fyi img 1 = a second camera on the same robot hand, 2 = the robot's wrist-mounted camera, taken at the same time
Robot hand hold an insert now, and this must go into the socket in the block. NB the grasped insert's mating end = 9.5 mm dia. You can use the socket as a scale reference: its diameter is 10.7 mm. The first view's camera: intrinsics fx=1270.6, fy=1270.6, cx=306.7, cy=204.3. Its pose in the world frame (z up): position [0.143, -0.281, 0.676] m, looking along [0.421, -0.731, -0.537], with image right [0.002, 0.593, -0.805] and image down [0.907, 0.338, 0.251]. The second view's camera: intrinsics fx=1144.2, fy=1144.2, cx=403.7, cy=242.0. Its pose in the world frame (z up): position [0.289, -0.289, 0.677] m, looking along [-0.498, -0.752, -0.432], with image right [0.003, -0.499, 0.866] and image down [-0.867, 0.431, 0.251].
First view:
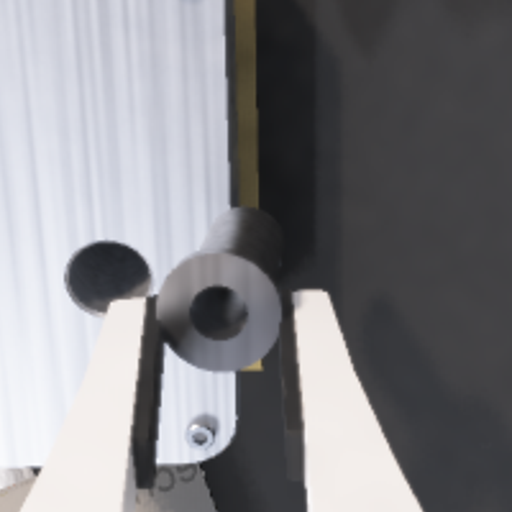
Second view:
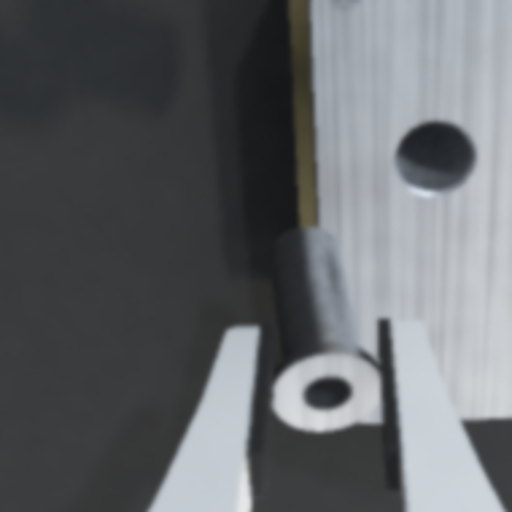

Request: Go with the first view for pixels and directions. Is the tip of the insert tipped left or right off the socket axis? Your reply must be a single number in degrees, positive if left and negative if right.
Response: -7
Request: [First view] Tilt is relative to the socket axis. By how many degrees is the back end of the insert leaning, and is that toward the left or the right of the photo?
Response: 7°, toward the left.
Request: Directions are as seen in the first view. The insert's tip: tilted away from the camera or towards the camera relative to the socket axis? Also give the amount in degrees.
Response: Away, 9°
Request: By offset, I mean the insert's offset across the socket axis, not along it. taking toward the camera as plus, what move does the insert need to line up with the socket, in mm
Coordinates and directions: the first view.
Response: -12.0 mm
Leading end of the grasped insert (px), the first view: [245, 244]
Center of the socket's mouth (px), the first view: [109, 280]
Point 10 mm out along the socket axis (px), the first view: [100, 318]
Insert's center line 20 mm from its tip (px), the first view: [224, 298]
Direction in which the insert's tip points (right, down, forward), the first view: [0.07, -0.25, 0.97]
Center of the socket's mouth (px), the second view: [434, 158]
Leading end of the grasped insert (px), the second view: [304, 255]
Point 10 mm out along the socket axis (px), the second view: [442, 192]
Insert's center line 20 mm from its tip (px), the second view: [322, 363]
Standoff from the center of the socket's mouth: 8.8 mm
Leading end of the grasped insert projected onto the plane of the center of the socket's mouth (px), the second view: [304, 222]
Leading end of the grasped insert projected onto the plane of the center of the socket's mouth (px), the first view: [246, 213]
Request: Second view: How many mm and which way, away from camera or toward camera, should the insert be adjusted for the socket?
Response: 7.6 mm toward the camera.
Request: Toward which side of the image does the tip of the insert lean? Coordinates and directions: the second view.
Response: Left
